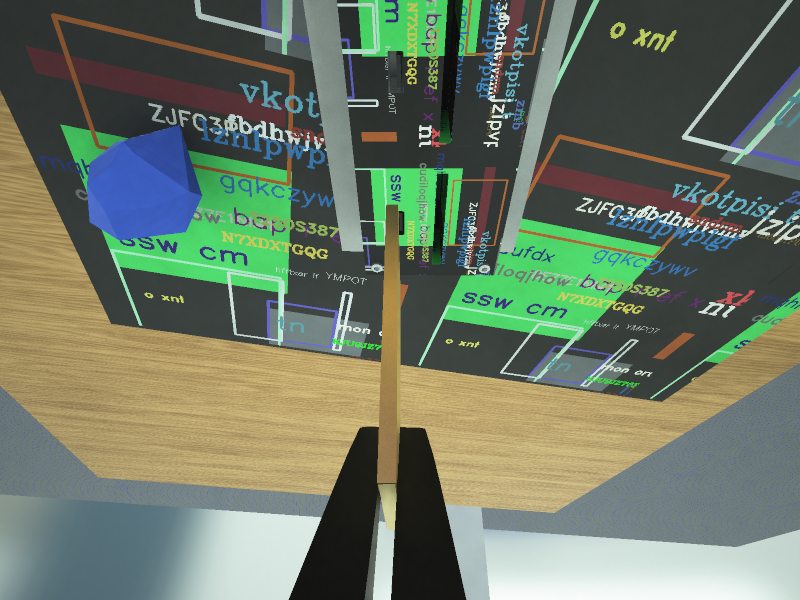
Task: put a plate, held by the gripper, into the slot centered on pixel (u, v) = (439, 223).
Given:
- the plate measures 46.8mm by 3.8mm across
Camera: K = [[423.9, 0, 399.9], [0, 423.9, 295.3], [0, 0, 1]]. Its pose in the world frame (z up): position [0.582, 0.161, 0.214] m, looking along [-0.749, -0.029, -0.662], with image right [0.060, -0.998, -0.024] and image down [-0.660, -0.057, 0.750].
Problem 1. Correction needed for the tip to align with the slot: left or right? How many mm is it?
17.5 mm right

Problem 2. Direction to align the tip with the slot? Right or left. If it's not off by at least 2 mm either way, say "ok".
right

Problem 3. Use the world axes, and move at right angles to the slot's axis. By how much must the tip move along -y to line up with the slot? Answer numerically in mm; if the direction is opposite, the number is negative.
18.1

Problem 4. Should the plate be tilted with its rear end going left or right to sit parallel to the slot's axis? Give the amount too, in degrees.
1° left

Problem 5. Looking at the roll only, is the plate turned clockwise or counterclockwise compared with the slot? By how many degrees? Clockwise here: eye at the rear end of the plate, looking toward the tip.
0°

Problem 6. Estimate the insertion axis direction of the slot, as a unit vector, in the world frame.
[0.00, 0.00, -1.00]

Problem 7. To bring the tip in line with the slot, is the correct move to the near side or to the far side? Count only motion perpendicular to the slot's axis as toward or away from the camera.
far side

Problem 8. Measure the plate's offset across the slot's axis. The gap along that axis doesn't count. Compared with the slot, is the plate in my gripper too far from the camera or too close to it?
It's too close to the camera.

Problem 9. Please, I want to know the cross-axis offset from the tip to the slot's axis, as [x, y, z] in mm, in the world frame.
[-5.8, -18.1, 0.0]

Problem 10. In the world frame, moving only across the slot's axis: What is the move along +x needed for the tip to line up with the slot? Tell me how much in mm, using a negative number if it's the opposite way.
-5.8

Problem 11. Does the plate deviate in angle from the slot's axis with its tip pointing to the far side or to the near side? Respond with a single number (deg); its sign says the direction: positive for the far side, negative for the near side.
-3

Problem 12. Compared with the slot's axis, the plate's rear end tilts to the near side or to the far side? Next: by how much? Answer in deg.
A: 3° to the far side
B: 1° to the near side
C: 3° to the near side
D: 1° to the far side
A

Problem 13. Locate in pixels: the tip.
(394, 255)

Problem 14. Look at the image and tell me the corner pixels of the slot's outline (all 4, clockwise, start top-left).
(437, 173), (448, 173), (441, 264), (431, 264)

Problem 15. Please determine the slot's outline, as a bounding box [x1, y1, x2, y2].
[431, 173, 448, 264]

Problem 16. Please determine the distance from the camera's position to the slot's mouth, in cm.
17.9 cm

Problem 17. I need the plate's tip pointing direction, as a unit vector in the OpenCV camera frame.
[0.00, -0.78, 0.62]

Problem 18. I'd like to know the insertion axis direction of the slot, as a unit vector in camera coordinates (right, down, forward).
[0.02, -0.75, 0.66]

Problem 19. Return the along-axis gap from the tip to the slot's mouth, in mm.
27.0

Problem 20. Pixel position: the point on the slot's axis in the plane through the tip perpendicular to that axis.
(442, 269)

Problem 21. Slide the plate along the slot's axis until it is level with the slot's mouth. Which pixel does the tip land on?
(396, 209)
